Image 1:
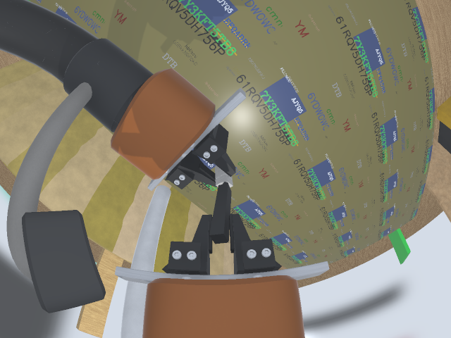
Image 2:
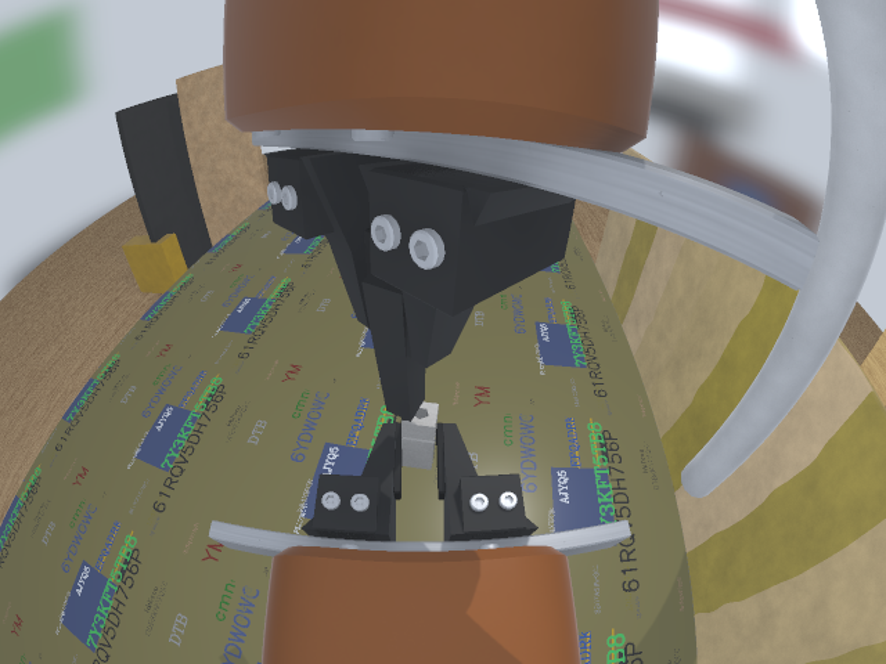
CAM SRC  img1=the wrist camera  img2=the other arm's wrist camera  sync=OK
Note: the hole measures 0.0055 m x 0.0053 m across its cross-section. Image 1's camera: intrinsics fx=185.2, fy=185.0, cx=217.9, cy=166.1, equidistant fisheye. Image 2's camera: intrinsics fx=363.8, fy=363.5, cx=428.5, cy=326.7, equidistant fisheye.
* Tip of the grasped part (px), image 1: (225, 183)
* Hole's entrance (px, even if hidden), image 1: (224, 185)
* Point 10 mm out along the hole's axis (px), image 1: (225, 195)
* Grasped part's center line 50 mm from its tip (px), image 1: (219, 232)
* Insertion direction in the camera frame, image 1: [-0.04, -0.72, 0.69]
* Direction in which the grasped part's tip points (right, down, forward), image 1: [0.10, -0.56, 0.82]
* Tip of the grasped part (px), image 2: (406, 414)
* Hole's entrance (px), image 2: (420, 413)
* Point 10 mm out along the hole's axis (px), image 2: (421, 390)
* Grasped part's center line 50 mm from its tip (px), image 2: (396, 291)
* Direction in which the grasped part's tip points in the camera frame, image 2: [0.00, 0.70, 0.71]
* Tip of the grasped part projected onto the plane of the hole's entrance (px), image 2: (406, 419)
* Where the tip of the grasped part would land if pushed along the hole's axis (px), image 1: (225, 181)

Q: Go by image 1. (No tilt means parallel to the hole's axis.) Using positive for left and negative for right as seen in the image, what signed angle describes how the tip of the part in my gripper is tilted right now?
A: -7°

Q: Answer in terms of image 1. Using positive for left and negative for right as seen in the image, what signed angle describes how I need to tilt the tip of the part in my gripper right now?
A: 7°

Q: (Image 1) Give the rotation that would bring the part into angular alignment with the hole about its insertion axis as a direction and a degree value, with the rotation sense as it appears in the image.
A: anticlockwise 19 deg

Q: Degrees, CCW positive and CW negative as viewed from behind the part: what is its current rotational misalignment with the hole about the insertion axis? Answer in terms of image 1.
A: -19°

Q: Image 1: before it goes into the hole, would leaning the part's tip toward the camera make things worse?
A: no

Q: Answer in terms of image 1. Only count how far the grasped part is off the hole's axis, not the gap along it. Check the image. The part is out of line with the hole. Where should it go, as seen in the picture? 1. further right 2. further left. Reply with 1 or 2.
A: 2

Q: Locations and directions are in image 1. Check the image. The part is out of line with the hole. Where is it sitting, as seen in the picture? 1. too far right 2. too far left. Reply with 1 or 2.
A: 1

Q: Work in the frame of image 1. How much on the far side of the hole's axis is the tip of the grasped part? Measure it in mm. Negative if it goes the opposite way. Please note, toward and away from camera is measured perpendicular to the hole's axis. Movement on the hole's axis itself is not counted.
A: -5

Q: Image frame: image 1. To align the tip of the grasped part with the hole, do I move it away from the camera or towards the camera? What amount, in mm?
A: Away, 5 mm

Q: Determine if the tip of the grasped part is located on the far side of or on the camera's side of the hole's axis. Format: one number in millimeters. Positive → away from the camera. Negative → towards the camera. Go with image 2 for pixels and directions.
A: -3

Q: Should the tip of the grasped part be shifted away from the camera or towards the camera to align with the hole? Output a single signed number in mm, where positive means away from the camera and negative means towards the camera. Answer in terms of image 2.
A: 3
